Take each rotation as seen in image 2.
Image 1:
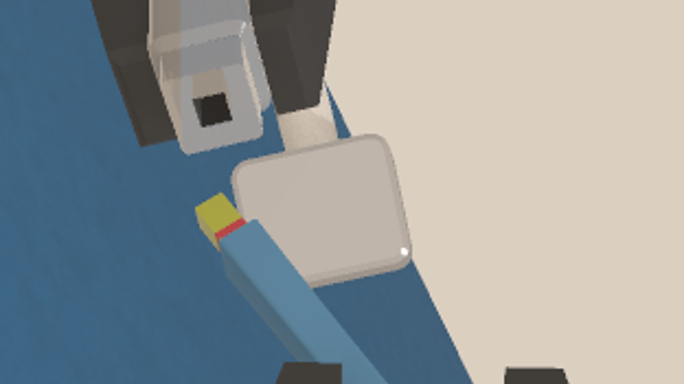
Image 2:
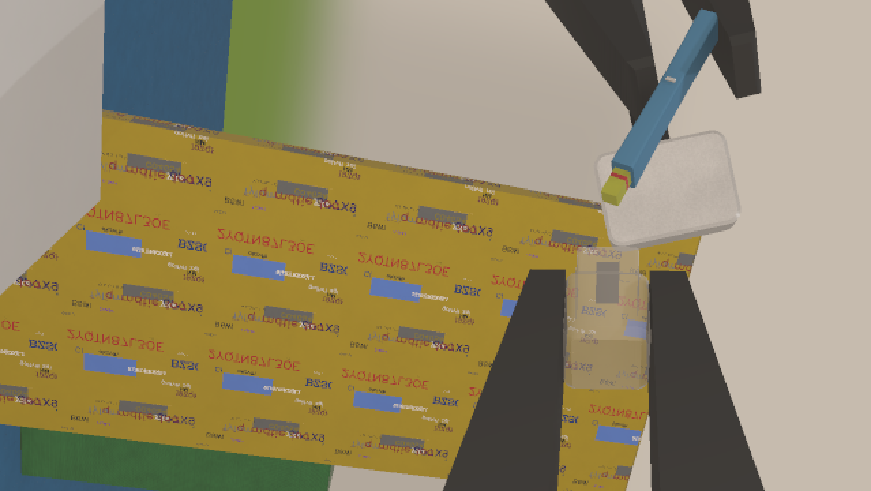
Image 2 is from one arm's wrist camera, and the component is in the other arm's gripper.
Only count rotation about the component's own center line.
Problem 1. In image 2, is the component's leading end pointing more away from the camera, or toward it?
Toward
